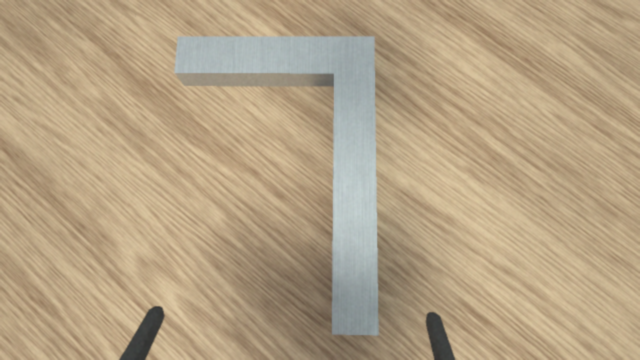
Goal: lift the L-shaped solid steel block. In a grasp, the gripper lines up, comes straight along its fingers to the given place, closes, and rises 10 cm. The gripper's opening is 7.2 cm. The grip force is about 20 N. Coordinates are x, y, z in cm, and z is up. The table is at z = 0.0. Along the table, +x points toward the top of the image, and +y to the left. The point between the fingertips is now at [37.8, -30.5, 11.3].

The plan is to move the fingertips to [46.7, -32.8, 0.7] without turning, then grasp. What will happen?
It's held firmly, and lifts cleanly.

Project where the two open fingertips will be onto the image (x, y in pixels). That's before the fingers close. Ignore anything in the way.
[289, 129] and [417, 131]
